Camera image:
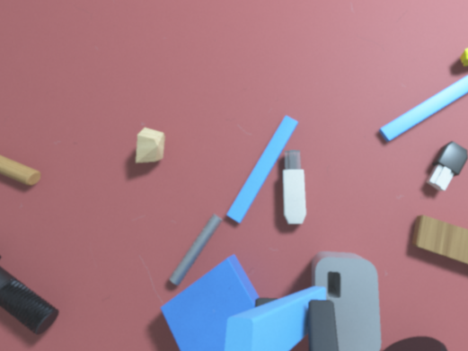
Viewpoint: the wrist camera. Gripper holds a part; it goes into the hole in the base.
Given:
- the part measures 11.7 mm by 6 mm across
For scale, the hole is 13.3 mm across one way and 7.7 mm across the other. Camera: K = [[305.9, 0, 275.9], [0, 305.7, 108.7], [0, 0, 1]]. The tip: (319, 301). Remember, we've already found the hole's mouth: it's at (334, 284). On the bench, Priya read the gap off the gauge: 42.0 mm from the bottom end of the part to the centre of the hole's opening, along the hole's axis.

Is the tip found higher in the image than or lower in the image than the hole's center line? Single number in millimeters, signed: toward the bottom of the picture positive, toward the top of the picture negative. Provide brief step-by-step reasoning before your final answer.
Tip at (319, 301), hole at (334, 284)
Gap along the axis ≈ 42.0 mm
Pushed straight in, it lands at (313, 283)
Its miss has a component of 0.8 px toward the top of the picture
Scale that way ≈ 1.96 px/mm
Offset = 0.8 / 1.96 = 0.4 mm
Answer: -0.4
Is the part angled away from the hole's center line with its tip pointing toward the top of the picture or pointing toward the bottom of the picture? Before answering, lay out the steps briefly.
Tip at (319, 301)
50 mm back along its center line: (288, 320)
If it were straight, that would be at (332, 342)
The difference has a component of 19.3 px toward the top of the picture
At about 3.88 px/mm, that's 19.3 / 3.88 = 5.0 mm
Its rear end leans asin(5.0 / 50) = 6° that way, so its tip points toward the bottom of the picture
Answer: down
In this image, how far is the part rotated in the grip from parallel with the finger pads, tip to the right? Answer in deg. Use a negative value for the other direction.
15
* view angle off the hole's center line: 11°
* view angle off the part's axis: 13°
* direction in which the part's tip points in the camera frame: [0.31, 0.42, 0.85]
